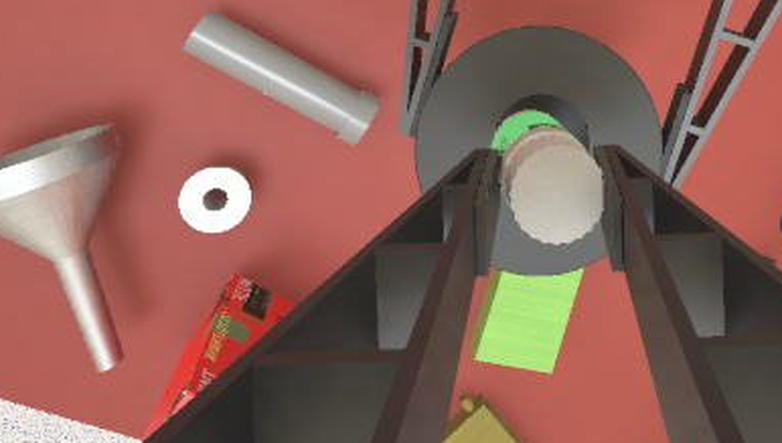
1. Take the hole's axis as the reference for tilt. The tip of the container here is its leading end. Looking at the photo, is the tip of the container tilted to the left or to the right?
To the left.
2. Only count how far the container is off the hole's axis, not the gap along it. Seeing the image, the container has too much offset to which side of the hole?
The left
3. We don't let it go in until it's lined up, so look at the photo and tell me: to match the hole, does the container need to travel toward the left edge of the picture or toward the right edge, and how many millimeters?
Toward the right edge, 3.6 mm
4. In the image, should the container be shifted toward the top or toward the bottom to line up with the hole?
Toward the bottom
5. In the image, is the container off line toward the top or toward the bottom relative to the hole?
Toward the top
